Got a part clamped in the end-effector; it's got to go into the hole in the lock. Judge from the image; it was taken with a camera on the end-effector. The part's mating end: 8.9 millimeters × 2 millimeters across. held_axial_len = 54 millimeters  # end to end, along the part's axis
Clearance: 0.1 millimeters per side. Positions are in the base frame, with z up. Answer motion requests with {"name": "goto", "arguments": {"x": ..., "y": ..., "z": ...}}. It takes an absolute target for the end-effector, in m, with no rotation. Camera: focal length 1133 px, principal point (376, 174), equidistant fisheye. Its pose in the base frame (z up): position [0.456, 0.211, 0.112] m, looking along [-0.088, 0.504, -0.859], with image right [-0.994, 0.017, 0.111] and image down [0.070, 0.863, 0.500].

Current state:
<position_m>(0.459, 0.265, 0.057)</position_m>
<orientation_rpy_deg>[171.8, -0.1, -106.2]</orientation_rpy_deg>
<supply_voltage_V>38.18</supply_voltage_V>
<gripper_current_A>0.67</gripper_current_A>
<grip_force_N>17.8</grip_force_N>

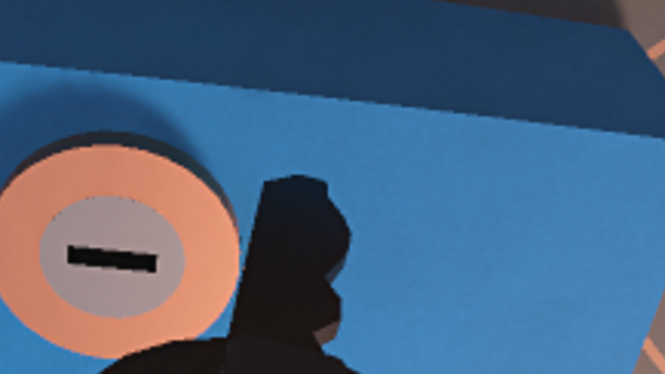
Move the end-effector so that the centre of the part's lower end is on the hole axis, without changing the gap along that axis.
{"name": "goto", "arguments": {"x": 0.479, "y": 0.273, "z": 0.057}}
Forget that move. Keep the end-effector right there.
{"name": "goto", "arguments": {"x": 0.459, "y": 0.265, "z": 0.057}}
